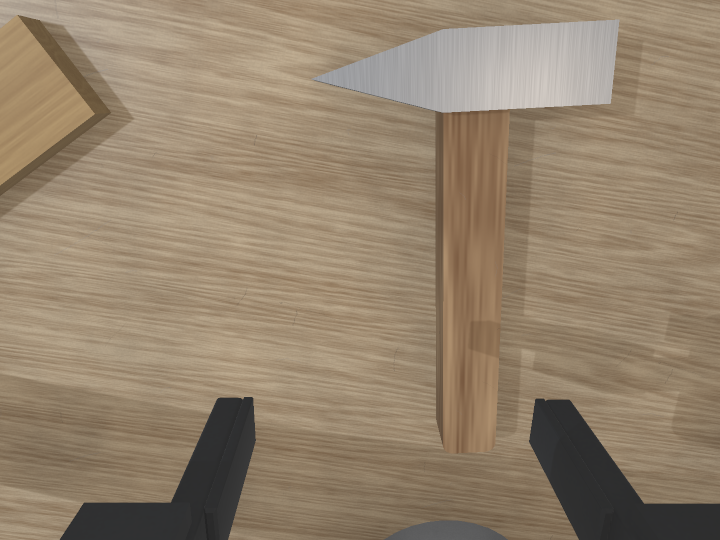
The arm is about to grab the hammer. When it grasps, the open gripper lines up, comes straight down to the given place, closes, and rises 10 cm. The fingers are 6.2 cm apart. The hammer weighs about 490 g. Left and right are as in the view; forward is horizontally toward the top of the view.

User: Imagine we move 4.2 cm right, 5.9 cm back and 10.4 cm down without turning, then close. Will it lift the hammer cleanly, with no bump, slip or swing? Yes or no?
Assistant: No

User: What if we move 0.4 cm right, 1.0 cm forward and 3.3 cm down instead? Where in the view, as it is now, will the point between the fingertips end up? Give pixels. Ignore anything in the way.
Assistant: (401, 317)

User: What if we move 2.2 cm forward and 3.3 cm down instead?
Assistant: (386, 277)

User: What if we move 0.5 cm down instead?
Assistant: (392, 406)

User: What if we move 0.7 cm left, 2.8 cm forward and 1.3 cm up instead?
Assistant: (366, 332)

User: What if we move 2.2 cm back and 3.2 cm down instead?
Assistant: (384, 417)

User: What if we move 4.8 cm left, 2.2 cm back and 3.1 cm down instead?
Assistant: (222, 420)
